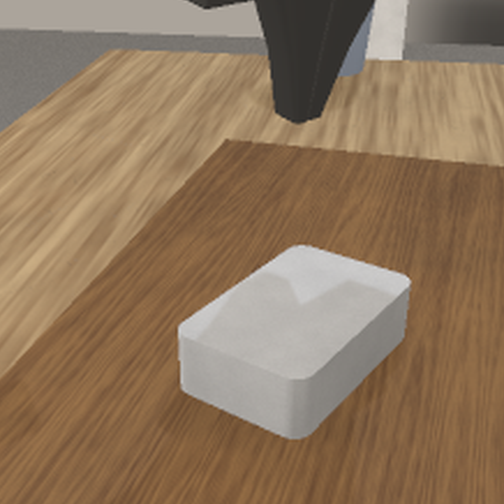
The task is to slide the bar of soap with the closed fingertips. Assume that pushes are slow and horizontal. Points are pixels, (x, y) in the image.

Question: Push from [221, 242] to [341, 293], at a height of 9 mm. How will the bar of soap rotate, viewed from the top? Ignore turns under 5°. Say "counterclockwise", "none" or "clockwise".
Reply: clockwise
